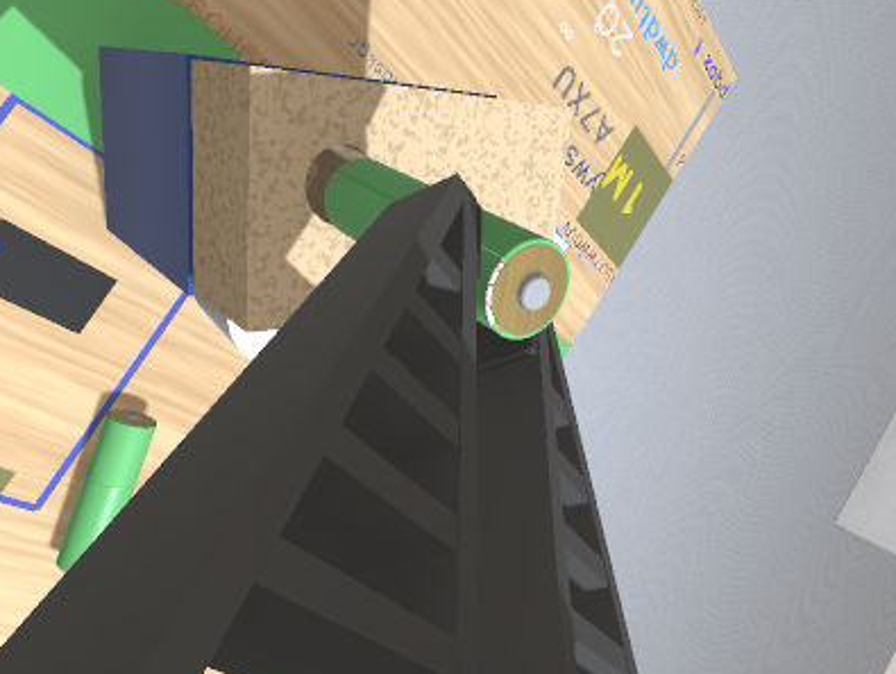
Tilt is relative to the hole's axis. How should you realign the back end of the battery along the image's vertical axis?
Tilt it up
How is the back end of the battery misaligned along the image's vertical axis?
Tilted down
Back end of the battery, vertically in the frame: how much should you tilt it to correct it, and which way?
5°, up
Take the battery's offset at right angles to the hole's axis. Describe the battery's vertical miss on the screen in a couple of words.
Too far down
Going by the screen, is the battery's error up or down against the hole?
The error is down on the screen.
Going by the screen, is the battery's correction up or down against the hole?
The correction is up on the screen.
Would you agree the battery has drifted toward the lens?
Yes
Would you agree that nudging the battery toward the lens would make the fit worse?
Yes
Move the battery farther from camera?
Yes
